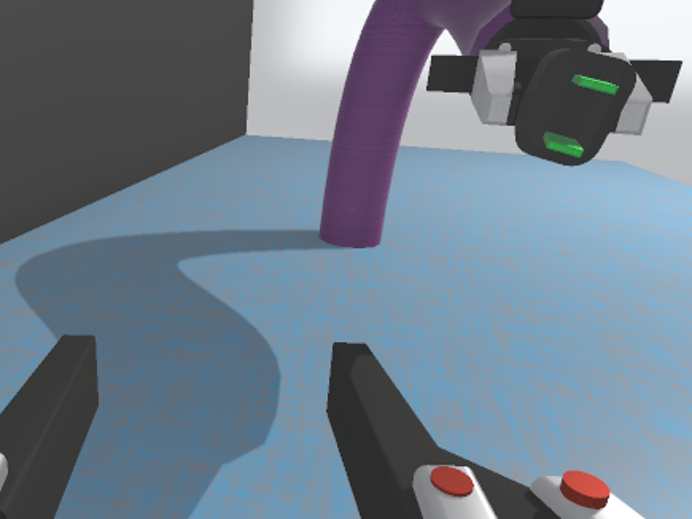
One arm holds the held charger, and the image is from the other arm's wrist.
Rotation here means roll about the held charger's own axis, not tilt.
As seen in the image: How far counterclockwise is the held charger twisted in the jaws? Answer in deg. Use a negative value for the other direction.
-13
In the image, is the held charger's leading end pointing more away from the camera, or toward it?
Toward
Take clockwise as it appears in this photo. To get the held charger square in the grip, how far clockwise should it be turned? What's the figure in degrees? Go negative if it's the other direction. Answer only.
-13
